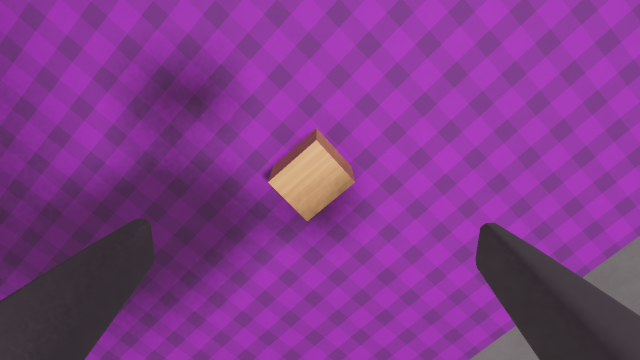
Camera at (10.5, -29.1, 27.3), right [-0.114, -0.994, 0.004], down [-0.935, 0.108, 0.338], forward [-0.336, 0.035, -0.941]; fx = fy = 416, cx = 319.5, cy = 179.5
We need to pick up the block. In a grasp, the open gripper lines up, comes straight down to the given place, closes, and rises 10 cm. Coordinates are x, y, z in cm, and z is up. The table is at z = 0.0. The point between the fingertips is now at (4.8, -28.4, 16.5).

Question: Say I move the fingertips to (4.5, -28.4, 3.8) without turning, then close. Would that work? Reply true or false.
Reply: false

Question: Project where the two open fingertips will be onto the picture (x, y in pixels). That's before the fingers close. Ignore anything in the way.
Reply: (235, 140) and (399, 142)
